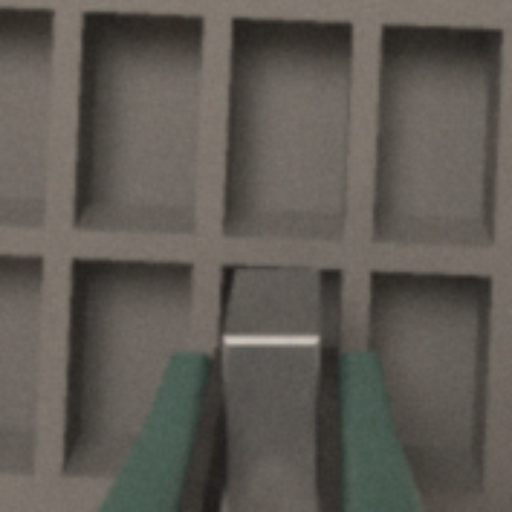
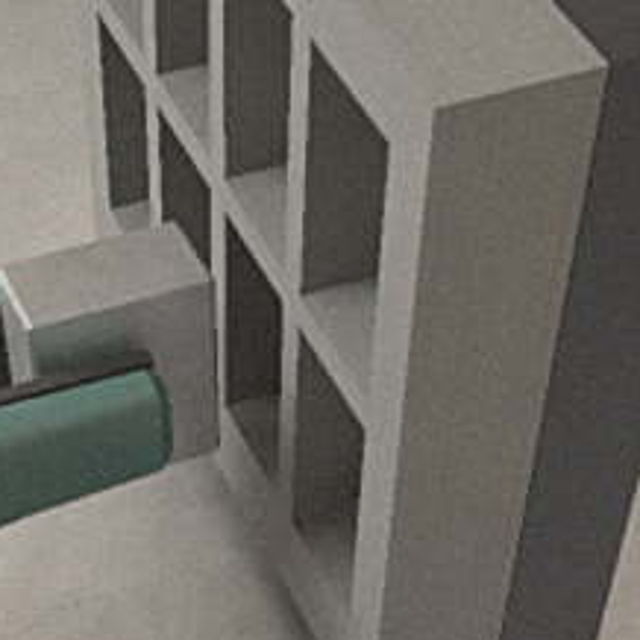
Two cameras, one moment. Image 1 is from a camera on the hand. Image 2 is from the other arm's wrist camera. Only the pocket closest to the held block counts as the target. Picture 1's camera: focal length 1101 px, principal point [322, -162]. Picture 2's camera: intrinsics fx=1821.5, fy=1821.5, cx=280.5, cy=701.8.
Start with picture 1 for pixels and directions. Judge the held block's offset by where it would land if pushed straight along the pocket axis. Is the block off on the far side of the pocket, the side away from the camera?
No
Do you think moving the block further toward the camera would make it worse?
Yes
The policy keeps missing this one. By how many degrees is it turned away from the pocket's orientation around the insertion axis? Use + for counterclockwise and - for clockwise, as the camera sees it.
2°
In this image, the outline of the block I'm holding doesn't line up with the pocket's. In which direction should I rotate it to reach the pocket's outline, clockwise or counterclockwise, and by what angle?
Clockwise, 2°.
